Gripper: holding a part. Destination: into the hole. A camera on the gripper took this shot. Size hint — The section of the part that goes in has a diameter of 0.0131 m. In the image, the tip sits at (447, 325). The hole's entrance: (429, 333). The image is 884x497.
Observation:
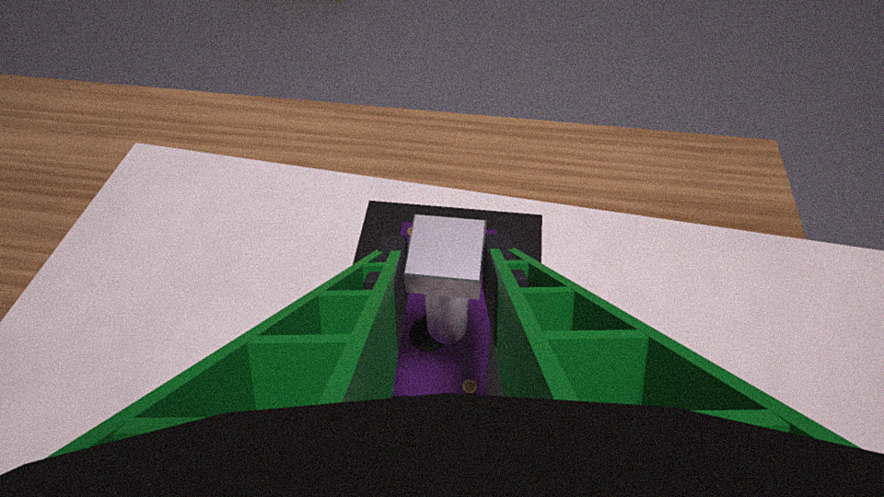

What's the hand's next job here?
Move the part 6 mm to the left and 4 mm further from the camera. Then slide it straight in.
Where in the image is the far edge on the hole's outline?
(428, 315)
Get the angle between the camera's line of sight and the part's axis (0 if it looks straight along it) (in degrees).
26.1°
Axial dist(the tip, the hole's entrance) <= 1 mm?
no
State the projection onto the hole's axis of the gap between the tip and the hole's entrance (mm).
15 mm
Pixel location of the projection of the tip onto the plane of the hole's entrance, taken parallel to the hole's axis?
(447, 344)
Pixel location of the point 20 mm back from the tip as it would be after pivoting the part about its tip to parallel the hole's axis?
(446, 296)
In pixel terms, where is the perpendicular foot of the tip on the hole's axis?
(427, 314)
